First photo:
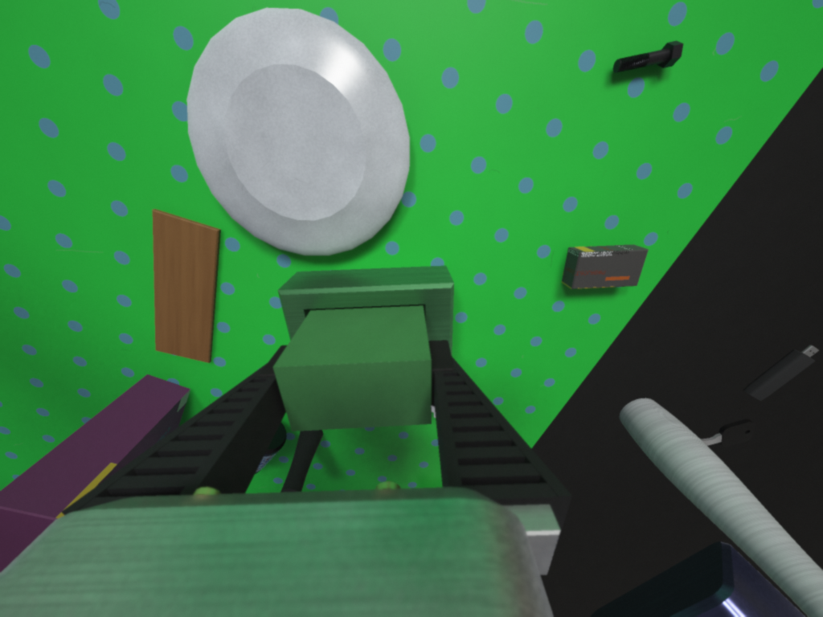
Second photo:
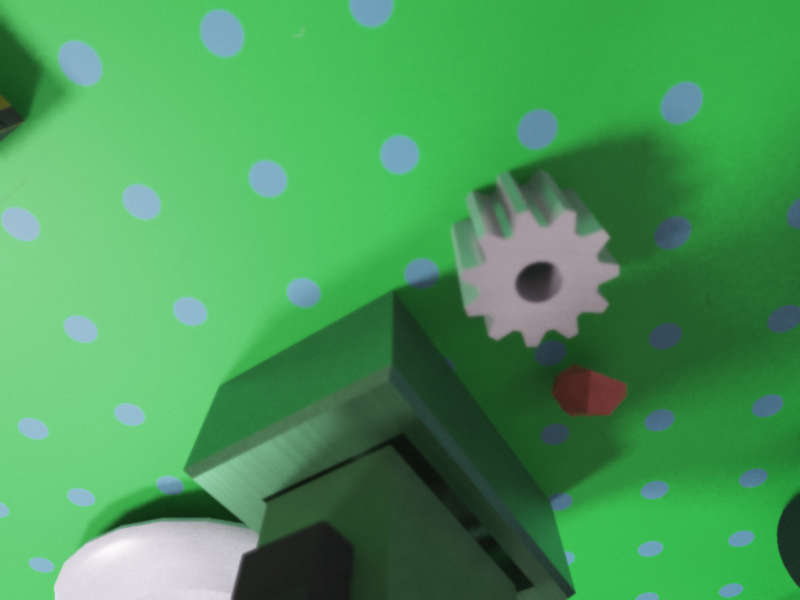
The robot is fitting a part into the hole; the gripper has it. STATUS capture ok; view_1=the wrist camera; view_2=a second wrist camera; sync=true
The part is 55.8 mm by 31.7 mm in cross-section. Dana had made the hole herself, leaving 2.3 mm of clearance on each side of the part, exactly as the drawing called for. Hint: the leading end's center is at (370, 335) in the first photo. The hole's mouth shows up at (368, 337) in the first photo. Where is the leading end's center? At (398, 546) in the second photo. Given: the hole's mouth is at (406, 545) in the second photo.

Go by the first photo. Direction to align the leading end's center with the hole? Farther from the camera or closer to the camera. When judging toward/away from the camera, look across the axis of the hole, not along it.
farther

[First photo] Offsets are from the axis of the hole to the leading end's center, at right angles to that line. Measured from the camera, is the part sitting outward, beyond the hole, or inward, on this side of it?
Inward

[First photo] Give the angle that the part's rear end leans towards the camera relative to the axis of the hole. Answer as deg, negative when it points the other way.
0.0
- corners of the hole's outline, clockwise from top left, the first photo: (303, 309), (425, 303), (426, 363), (316, 368)
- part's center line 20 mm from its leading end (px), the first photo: (365, 358)
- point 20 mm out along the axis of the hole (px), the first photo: (363, 361)
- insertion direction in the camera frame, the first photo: [-0.04, -0.42, 0.91]
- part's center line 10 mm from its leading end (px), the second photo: (398, 587)
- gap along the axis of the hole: 0.2 mm
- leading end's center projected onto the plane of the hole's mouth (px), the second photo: (398, 545)
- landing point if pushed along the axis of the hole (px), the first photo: (370, 335)
